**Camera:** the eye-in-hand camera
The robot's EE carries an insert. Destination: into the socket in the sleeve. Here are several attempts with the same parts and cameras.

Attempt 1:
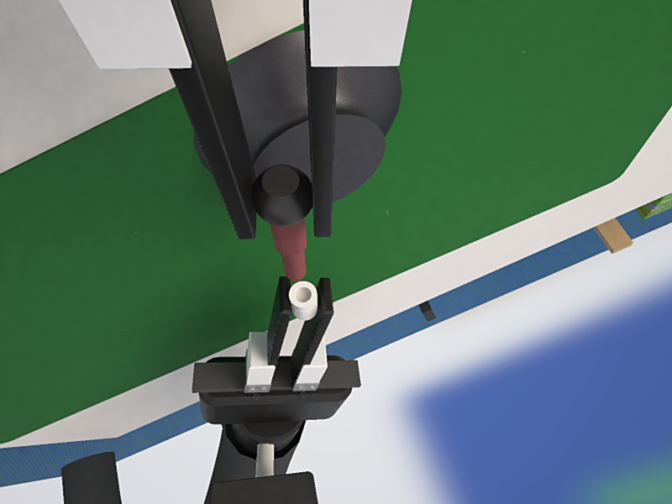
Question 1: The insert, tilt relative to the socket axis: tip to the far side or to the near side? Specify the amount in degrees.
0 degrees
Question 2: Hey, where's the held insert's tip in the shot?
[296, 274]

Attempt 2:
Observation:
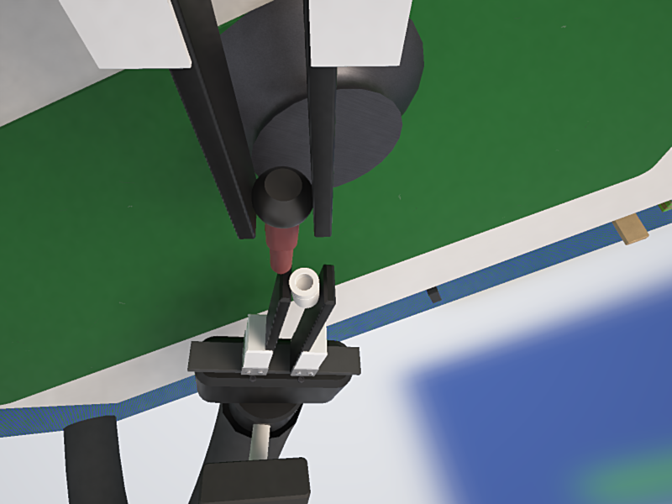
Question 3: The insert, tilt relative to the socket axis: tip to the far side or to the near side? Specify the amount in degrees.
Far side, 2 degrees
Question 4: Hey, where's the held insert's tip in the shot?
[280, 267]

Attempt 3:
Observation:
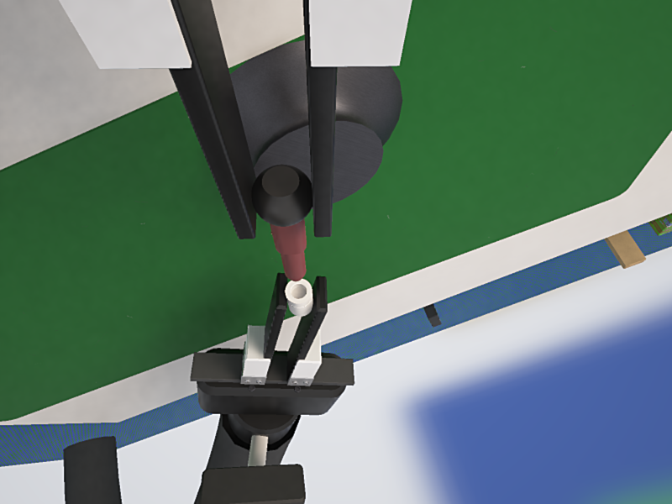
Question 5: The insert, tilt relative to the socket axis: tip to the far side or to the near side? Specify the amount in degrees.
0 degrees
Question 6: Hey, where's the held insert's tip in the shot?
[296, 274]

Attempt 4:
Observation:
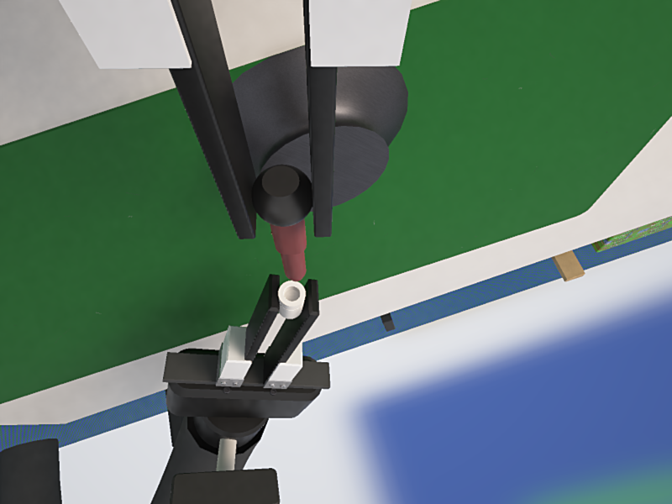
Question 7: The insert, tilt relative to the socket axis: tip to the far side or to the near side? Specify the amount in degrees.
Far side, 1 degree
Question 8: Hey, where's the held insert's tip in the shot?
[296, 274]

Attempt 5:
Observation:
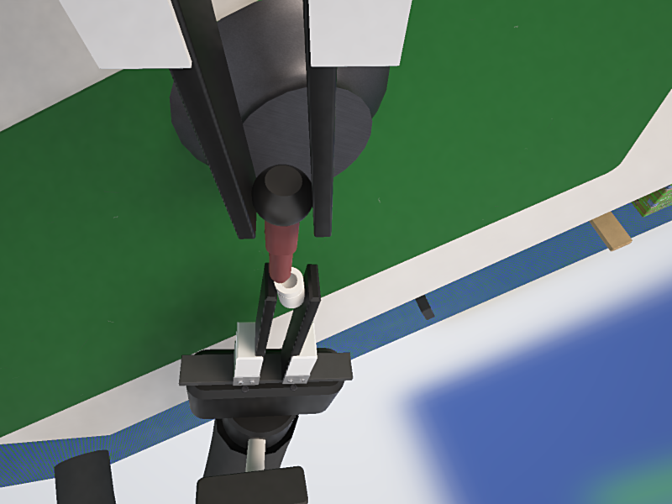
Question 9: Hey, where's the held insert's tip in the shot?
[280, 276]

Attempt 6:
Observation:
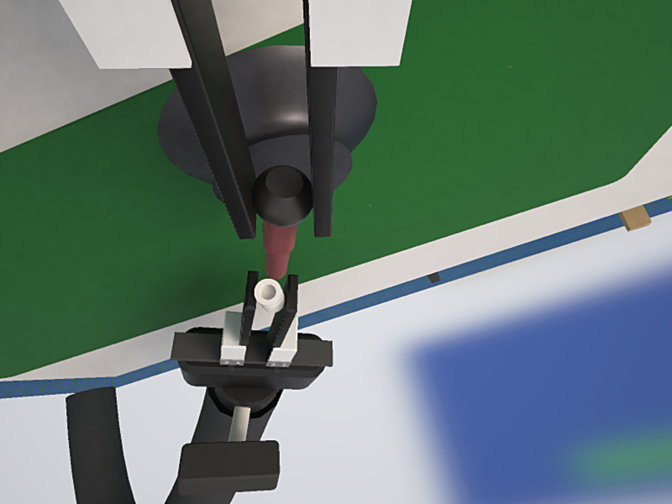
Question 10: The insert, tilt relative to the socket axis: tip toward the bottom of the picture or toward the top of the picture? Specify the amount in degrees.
Down, 6 degrees
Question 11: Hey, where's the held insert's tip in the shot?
[275, 273]

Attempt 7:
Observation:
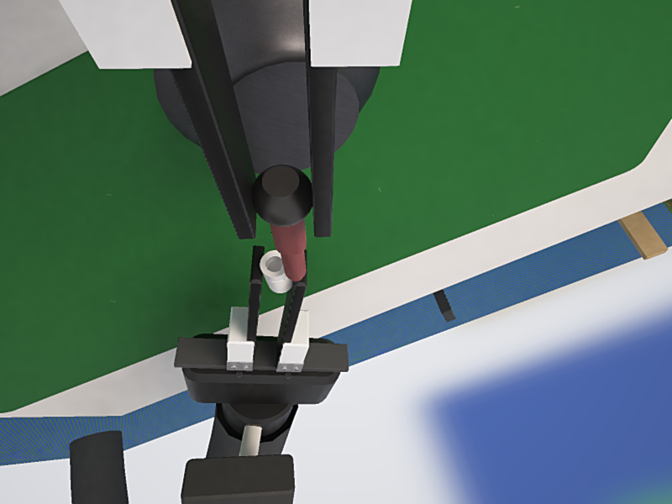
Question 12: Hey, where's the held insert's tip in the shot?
[296, 274]

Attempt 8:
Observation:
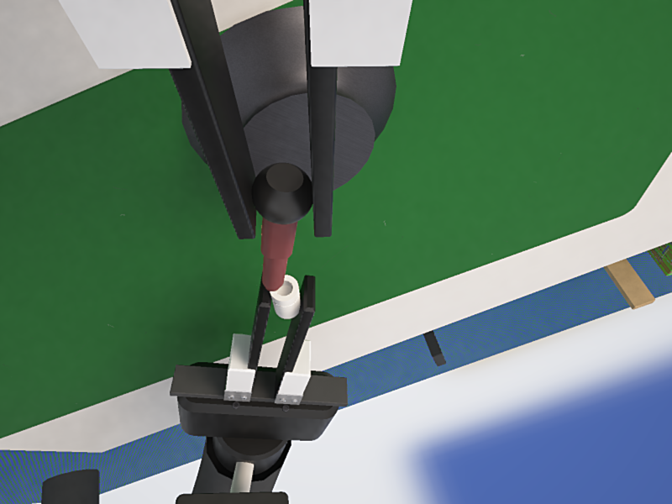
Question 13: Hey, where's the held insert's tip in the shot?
[272, 284]
